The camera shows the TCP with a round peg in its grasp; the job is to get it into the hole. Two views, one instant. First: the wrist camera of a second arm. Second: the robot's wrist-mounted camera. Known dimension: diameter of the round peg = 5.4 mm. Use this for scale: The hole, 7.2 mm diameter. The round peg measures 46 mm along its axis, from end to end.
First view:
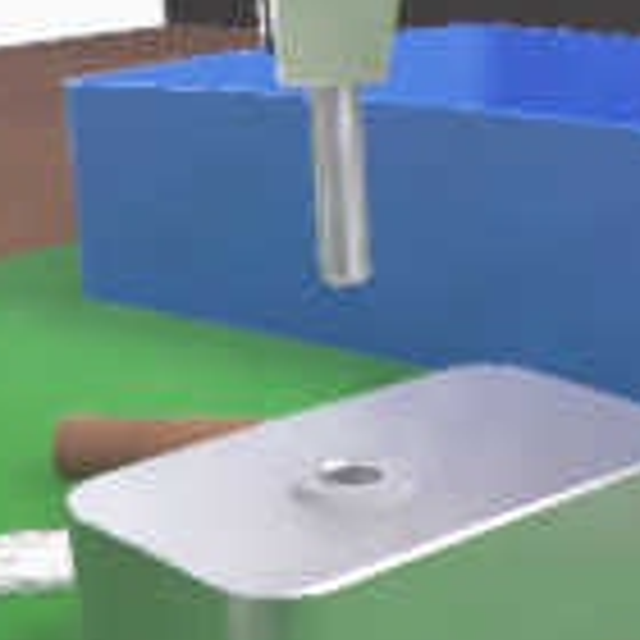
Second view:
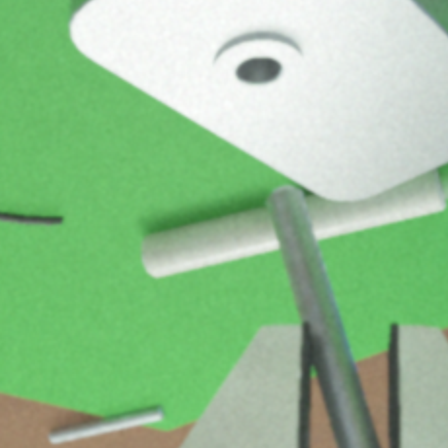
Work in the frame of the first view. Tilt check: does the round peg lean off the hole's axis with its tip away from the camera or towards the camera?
towards
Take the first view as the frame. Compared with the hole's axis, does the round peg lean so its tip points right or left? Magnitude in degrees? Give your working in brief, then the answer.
Tip at (345, 283)
20 mm back along its center line: (334, 101)
If it were straight, that would be at (338, 102)
The difference has a component of 3.1 px left
At about 9.53 px/mm, that's 3.1 / 9.53 = 0.3 mm
Its tail end leans asin(0.3 / 20) = 1° that way, so its tip points right
=> right, 1 degree
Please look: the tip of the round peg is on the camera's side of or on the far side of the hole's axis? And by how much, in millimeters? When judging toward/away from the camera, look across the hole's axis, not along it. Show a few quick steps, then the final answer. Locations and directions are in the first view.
The first view: tip at (345, 283), hole at (351, 472)
The second view: tip at (282, 192), hole at (259, 71)
Let g be the gap along the axis, d the offset away from the first view's camera, and s the offset to the right in the first view
s ≈ -0.1 mm
In the first view it looks 20.9 mm out along the axis: 0.93 g + 0.36 d = 20.9
In the second view it looks 1.4 mm across the axis (right is positive): 0.99 d - 0.11 s = 1.4
Solving: g = 21.9 mm, d = 1.4 mm
=> far side, 1.4 mm
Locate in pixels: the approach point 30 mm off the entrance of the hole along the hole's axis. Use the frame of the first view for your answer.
(343, 212)
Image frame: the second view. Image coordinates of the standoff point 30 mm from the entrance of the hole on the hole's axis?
(278, 244)
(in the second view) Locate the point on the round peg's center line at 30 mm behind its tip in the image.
(340, 386)
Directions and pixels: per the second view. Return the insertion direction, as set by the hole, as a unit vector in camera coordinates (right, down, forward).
[-0.12, -0.88, 0.47]
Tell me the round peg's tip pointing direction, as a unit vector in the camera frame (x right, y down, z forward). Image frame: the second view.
[-0.27, -0.85, 0.46]
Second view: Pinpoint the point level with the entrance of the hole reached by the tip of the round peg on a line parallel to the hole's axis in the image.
(268, 70)
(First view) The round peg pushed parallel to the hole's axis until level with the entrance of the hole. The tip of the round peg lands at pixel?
(351, 468)
